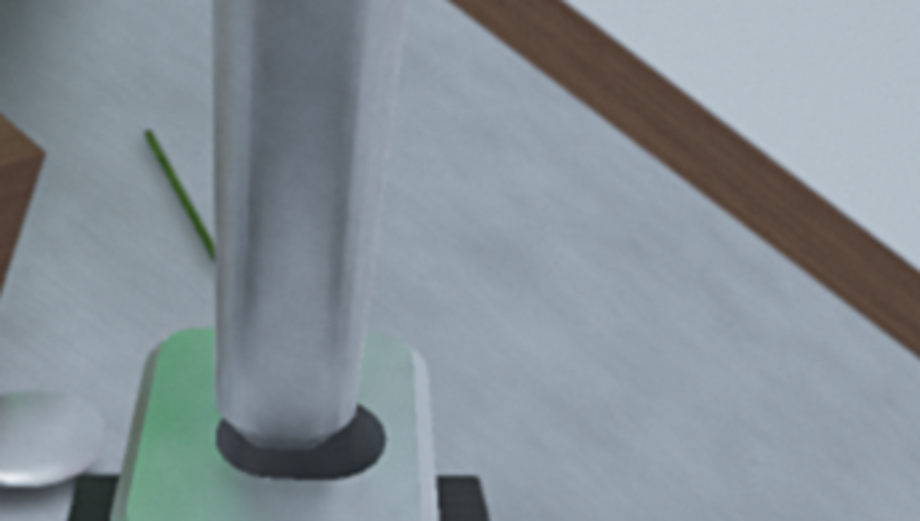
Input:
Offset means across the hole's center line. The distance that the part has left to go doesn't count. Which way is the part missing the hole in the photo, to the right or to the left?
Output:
It's missing it to the left.

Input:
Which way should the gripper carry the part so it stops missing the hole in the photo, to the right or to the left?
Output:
It should carry it to the right.

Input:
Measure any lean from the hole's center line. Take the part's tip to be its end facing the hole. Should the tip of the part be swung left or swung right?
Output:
It should be swung right.
